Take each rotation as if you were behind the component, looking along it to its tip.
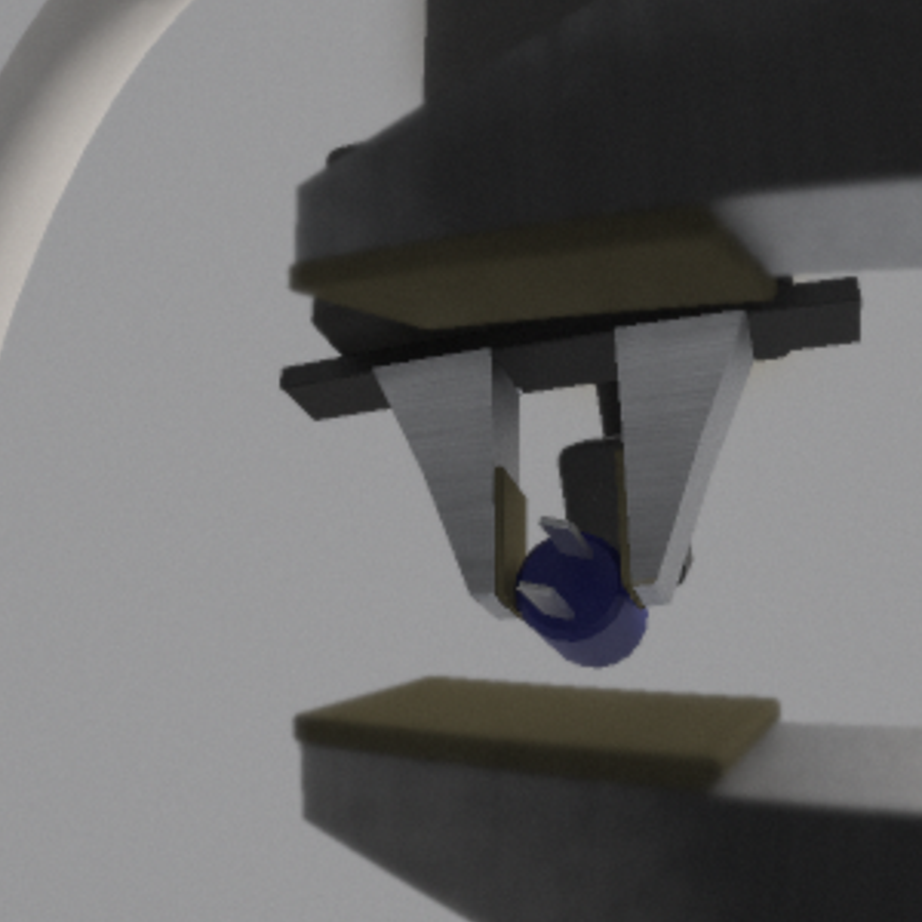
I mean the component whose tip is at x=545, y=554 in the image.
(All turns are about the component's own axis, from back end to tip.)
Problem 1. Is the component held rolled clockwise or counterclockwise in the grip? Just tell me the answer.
Counterclockwise
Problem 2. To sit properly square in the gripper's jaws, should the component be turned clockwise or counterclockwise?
Clockwise
